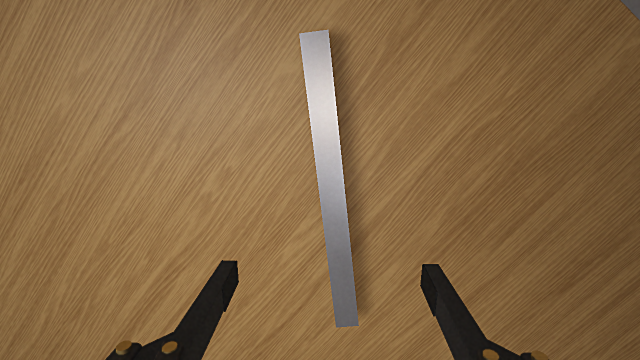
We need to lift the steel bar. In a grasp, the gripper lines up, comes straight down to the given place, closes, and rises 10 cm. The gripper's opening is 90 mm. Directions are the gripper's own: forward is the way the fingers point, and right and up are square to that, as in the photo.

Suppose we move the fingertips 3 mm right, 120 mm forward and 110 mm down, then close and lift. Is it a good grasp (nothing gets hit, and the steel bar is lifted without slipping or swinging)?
No.

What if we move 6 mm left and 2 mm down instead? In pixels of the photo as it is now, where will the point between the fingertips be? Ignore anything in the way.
(315, 277)

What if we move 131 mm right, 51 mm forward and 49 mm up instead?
(554, 156)

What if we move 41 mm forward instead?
(329, 235)

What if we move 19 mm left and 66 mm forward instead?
(301, 219)

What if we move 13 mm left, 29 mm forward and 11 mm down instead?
(305, 263)

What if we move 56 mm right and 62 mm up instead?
(459, 149)

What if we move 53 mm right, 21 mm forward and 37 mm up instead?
(433, 190)

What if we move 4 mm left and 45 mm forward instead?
(323, 233)
